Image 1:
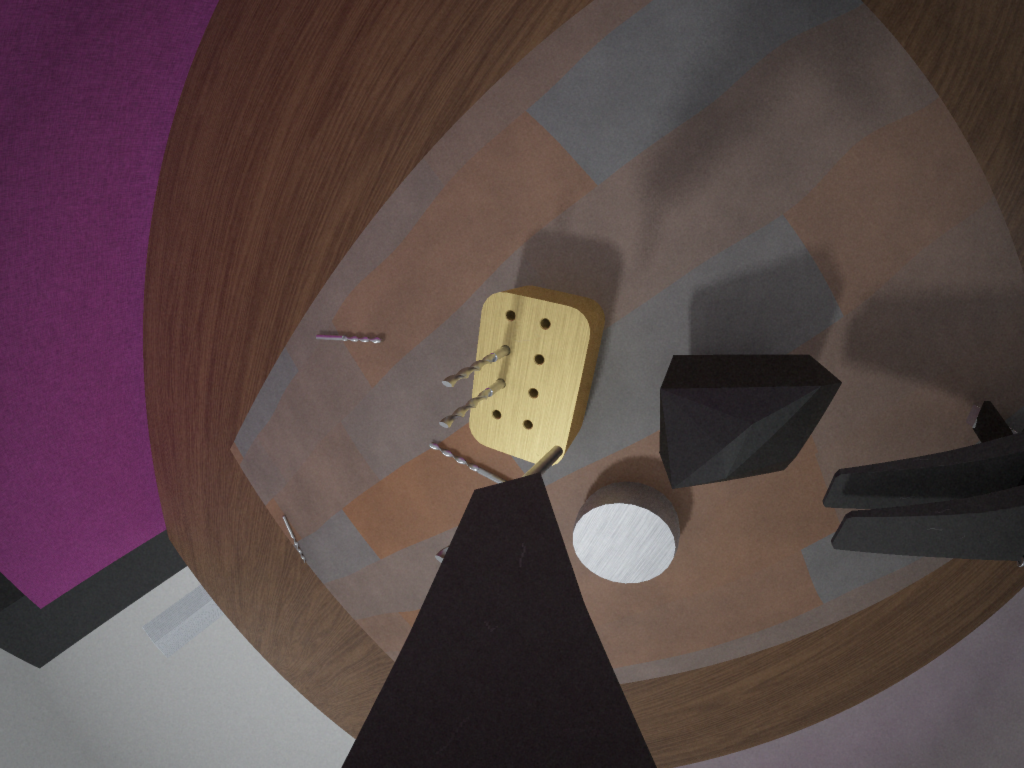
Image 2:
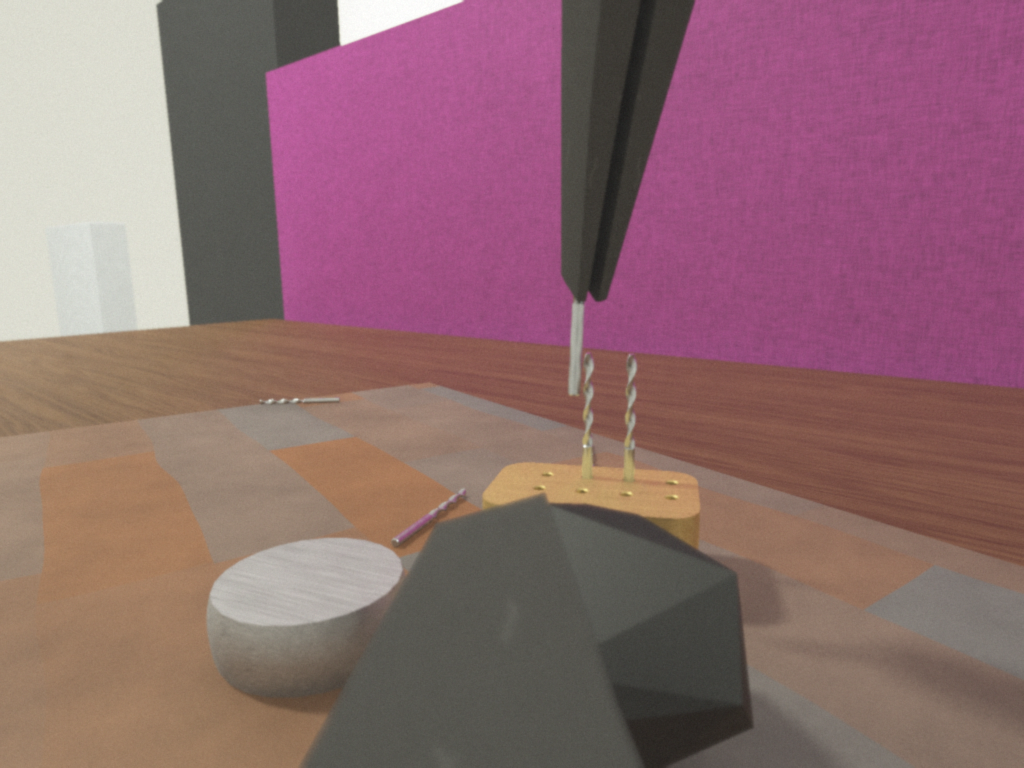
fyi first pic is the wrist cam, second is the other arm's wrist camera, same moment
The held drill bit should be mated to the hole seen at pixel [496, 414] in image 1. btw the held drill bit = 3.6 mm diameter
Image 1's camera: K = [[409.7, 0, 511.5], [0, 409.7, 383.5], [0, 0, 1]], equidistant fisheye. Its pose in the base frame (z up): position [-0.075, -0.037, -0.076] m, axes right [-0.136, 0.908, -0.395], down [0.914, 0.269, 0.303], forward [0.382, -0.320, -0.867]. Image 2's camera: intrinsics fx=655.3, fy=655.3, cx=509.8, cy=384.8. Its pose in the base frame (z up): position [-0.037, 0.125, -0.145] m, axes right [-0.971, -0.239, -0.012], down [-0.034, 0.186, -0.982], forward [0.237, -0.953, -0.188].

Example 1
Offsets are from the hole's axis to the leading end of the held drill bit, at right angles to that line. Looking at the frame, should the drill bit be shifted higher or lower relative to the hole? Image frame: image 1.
Lower

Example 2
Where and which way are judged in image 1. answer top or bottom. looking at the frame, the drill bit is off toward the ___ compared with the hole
top

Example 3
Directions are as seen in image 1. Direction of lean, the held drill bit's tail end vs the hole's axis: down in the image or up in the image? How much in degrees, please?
3° up

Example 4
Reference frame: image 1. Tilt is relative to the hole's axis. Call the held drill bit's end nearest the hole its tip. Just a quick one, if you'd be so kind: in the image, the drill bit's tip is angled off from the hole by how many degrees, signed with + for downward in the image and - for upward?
+3°

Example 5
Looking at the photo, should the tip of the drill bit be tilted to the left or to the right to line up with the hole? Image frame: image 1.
To the left.

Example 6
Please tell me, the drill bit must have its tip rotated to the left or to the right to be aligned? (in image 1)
To the left.
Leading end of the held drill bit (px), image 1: (558, 450)
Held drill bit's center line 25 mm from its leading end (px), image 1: (520, 487)
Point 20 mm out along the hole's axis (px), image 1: (474, 433)
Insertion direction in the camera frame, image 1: [0.40, -0.30, 0.87]
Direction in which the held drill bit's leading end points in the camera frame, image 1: [0.48, -0.25, 0.84]
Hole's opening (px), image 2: (547, 474)
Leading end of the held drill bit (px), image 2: (574, 395)
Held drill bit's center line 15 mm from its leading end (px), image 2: (576, 342)
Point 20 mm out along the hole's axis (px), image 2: (546, 419)
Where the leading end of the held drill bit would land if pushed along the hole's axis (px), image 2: (573, 516)
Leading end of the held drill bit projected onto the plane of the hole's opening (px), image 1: (586, 407)
